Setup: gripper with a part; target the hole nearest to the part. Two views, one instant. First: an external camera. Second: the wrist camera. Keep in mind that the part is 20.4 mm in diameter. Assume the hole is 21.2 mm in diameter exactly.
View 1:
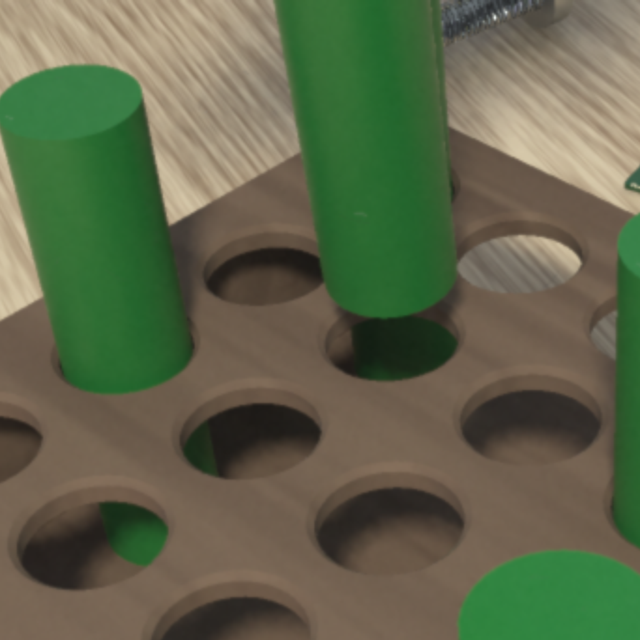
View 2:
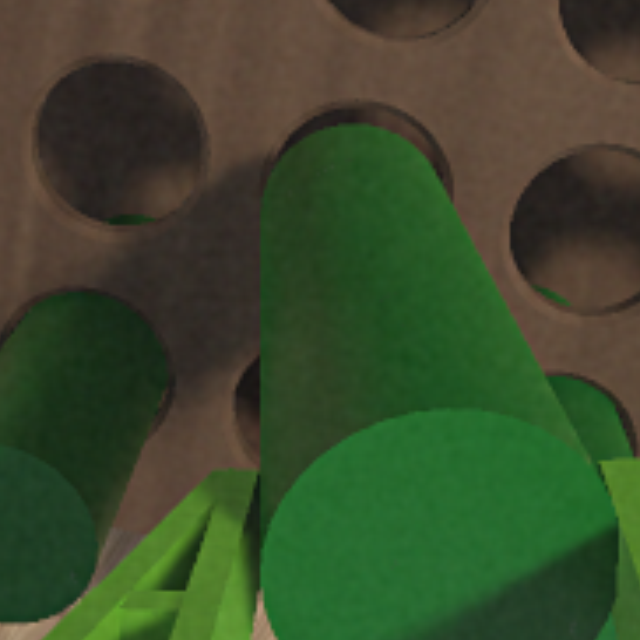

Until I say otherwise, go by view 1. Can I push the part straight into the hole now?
Not yet. Swing the part's tail end 2° right and 5° away from the camera, pivoting on its tip. Move the part 1 mm left and 1 mm away from the camera. Then guide it straight in.
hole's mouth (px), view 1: [391, 334]
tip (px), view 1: [390, 272]
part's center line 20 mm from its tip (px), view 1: [375, 164]
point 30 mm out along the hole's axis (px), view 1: [375, 169]
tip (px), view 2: [353, 214]
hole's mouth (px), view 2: [356, 195]
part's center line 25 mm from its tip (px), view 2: [369, 280]
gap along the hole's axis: 12 mm
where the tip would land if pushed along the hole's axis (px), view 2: [355, 187]
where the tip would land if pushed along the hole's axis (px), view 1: [396, 336]
